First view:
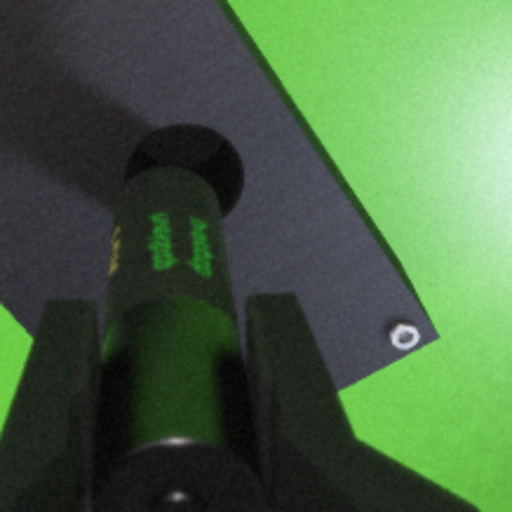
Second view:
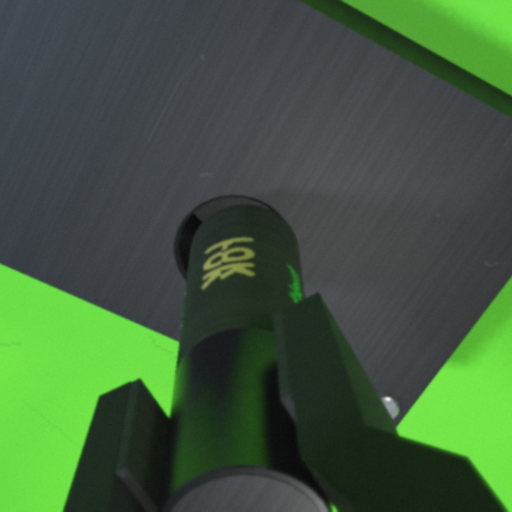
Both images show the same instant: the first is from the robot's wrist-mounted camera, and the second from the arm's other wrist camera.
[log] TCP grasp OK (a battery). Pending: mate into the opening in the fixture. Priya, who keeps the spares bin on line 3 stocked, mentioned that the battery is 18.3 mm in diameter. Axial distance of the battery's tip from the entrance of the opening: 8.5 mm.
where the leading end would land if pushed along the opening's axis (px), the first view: [166, 192]

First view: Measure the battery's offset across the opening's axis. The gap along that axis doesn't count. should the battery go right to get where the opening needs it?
yes

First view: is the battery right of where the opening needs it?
no
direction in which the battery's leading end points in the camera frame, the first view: [-0.02, -0.45, 0.89]
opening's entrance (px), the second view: [233, 249]

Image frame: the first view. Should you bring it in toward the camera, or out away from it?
In toward the camera
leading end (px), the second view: [244, 253]

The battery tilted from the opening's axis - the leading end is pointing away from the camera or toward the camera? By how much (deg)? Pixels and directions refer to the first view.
toward, 1°

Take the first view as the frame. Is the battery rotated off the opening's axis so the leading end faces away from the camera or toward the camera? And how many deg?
toward, 1°
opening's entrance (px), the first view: [184, 179]
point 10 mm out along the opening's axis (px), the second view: [234, 276]
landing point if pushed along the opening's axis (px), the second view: [244, 230]
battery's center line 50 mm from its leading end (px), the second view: [245, 443]
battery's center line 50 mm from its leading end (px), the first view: [174, 410]
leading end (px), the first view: [166, 213]
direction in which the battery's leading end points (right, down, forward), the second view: [0.00, -0.42, 0.91]

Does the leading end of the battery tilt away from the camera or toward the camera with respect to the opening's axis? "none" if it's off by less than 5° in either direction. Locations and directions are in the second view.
none
